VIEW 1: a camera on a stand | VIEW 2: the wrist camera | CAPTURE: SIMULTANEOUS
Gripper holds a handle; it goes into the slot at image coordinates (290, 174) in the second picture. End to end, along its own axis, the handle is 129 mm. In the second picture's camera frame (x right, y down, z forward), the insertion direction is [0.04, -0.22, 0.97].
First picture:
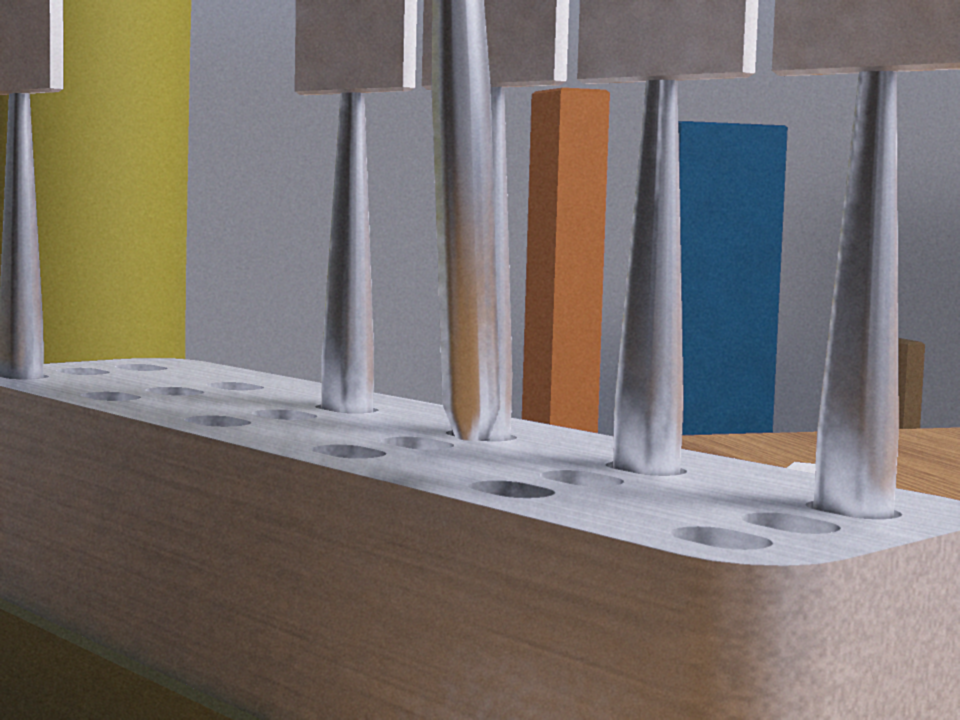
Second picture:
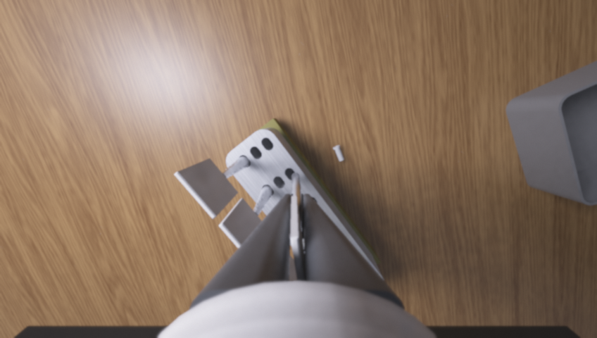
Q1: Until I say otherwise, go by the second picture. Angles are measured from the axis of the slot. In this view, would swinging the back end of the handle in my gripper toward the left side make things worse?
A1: No

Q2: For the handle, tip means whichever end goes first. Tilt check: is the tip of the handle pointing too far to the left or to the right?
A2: left

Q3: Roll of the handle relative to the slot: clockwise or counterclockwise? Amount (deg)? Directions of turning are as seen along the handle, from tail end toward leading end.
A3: 29.4 deg clockwise

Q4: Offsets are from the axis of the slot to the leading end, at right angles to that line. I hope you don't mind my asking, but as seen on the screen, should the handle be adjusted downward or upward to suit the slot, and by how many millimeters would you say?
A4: Upward, 1 mm

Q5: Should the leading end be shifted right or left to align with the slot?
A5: left

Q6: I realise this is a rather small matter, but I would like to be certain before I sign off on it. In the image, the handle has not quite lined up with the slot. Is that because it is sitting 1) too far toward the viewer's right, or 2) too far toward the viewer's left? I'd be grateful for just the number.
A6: 1

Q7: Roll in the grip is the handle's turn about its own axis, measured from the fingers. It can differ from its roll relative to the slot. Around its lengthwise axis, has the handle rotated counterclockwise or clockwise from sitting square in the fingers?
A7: counterclockwise

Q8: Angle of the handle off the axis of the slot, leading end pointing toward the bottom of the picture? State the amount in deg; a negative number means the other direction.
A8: -0.3
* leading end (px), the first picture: (472, 436)
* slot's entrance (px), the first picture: (511, 489)
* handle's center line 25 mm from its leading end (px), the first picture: (465, 245)
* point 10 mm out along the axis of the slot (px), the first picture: (513, 413)
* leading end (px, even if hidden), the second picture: (295, 177)
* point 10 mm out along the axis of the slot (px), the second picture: (289, 176)
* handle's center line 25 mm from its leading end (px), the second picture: (296, 185)
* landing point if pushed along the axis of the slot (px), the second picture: (296, 175)
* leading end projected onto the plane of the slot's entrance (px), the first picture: (470, 487)

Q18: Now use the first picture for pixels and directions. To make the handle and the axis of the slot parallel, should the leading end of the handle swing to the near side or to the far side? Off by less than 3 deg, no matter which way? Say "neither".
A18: neither
